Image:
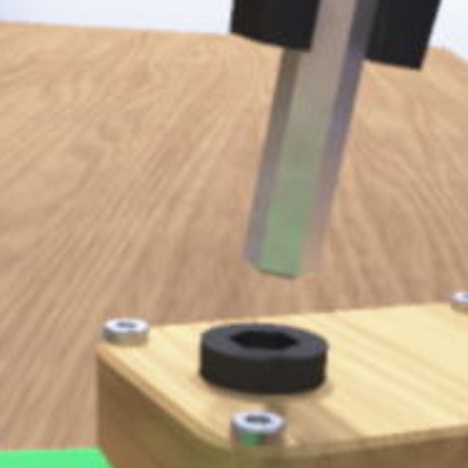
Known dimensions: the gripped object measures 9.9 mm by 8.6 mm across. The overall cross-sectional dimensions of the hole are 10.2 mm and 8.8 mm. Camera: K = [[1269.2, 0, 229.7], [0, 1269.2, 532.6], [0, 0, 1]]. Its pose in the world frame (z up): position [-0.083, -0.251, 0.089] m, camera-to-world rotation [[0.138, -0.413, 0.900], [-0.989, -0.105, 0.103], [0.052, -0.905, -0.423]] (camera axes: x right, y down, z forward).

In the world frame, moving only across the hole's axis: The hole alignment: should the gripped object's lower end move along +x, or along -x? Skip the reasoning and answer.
+x
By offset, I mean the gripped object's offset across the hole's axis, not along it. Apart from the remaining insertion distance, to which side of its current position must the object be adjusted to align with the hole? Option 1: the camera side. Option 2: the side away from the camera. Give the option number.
2
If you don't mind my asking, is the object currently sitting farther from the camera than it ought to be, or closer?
closer
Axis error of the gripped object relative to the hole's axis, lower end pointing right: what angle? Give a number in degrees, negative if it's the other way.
-7.8
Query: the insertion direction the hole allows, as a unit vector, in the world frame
[0.00, 0.00, -1.00]
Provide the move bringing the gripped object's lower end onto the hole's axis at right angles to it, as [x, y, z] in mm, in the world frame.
[2.2, 1.4, 0.0]
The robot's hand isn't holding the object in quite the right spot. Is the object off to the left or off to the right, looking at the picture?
It's off to the right.
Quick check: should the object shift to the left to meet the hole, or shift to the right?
It should shift to the left.
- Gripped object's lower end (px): x=278, y=269
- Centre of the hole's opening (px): x=264, y=340
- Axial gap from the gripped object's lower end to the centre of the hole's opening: 10 mm
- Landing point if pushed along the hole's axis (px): x=273, y=345
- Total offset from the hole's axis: 3 mm
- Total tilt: 7.8°
